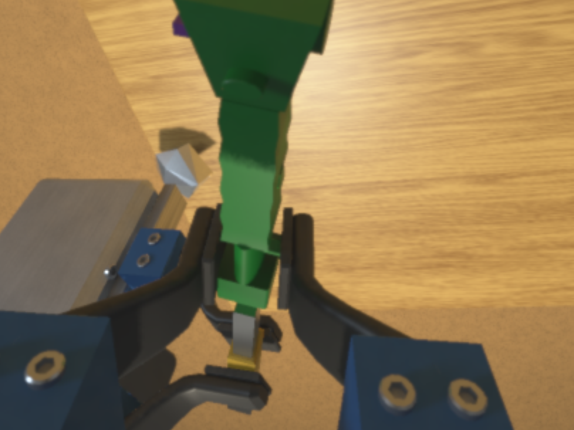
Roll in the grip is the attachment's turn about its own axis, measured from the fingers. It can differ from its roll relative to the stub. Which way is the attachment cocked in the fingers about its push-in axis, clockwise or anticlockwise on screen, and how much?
clockwise, 10°
